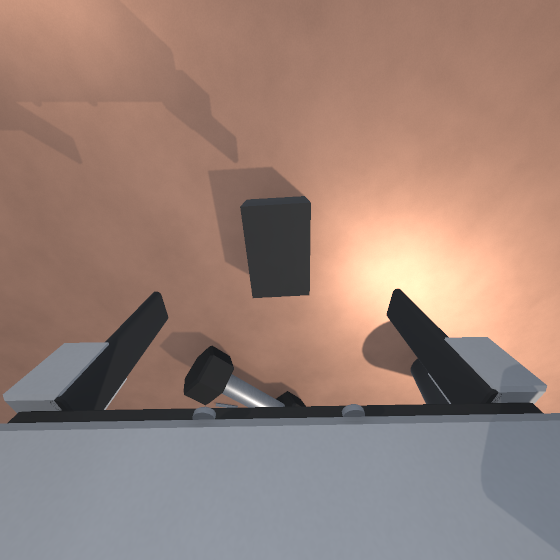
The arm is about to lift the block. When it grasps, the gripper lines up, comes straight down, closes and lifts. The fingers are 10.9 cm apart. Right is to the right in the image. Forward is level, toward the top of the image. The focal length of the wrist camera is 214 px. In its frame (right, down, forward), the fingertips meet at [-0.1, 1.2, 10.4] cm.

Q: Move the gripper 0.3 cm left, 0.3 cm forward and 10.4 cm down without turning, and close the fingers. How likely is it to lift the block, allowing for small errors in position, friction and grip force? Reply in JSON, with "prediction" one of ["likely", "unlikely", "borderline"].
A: {"prediction": "likely"}

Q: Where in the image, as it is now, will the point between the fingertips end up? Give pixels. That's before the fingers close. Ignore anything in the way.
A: [273, 236]

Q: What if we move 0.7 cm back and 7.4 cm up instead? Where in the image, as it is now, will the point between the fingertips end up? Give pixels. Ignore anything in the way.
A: [280, 550]

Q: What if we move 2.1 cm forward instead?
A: [277, 263]

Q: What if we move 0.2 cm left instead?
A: [273, 304]

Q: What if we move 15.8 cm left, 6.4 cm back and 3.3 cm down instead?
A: [68, 351]

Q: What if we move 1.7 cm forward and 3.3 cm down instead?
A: [277, 247]

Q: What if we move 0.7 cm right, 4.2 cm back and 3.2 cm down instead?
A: [287, 327]

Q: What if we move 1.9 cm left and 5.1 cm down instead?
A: [250, 262]

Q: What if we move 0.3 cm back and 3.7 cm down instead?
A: [277, 274]
